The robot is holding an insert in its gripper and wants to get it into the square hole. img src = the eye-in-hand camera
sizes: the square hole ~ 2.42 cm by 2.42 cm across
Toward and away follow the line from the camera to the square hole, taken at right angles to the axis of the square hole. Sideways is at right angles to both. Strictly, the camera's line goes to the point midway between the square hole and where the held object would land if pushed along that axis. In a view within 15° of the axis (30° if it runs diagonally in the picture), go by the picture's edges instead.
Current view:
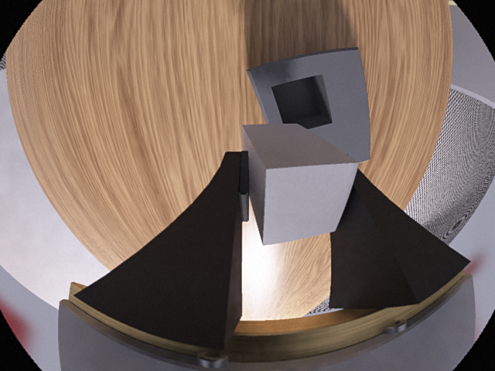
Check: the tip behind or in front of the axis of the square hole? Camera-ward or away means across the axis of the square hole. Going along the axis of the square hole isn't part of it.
Behind
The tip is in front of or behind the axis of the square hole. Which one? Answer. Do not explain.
Behind
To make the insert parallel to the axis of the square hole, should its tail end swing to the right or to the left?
Left
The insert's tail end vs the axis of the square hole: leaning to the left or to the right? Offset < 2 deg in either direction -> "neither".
Right
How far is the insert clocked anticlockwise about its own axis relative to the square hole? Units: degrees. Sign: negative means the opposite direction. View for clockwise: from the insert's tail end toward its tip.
-19
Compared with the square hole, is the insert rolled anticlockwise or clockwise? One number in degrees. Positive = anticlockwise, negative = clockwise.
-19
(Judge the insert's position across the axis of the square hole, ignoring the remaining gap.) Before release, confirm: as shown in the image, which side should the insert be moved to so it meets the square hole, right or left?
Right
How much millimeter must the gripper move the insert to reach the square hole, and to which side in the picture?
23 mm to the right
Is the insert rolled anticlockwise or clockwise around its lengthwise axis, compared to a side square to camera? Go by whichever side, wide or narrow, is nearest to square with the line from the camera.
Clockwise
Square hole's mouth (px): x=304, y=105
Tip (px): x=269, y=150
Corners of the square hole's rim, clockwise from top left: x=270, y=87, x=322, y=74, x=332, y=123, x=286, y=135
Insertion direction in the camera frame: [0.03, -0.60, 0.80]
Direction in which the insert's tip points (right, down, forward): [-0.15, -0.53, 0.83]
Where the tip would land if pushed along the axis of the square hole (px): x=266, y=135
